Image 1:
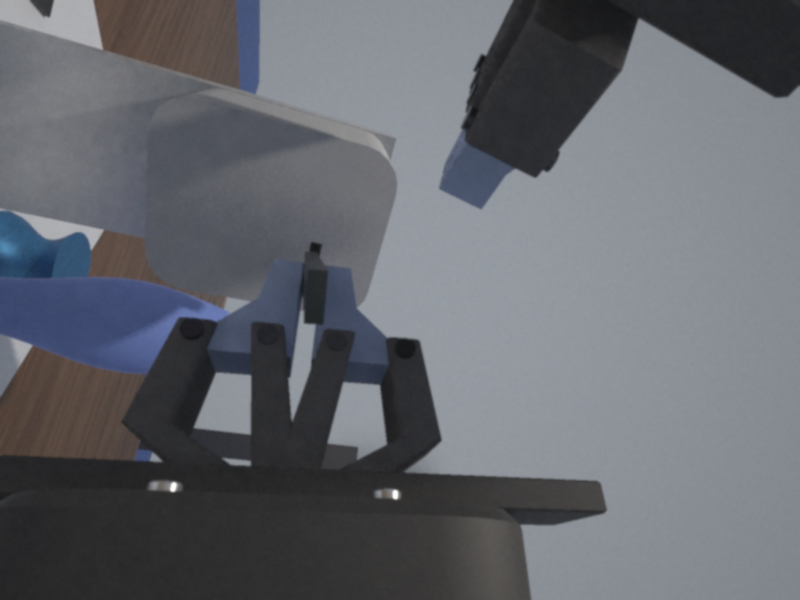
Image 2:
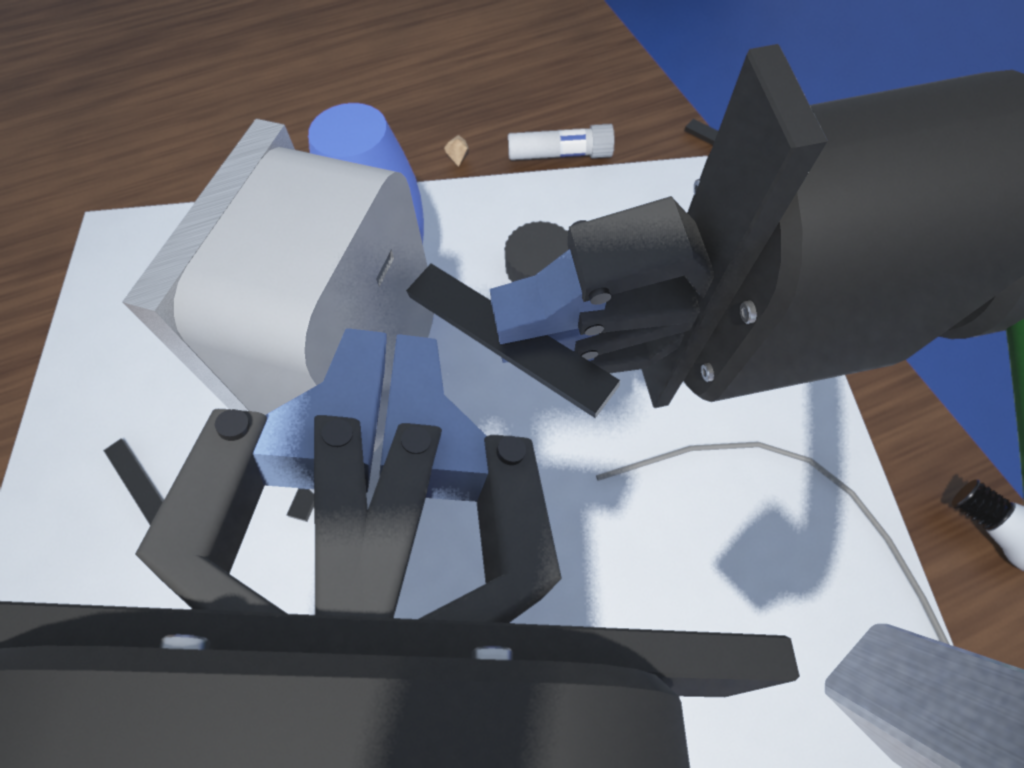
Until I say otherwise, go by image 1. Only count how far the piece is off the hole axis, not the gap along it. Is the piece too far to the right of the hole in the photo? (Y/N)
N

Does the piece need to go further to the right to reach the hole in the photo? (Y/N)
Y

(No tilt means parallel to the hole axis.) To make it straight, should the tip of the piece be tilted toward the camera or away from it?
The tip should be tilted 20° toward the camera.

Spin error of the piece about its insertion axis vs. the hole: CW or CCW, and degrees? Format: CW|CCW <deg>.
CCW 6

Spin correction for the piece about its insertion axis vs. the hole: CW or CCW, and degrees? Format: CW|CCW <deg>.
CW 6

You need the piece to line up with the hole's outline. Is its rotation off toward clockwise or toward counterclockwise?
It's off toward counterclockwise.

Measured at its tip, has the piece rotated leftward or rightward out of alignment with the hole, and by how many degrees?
Leftward, 2°
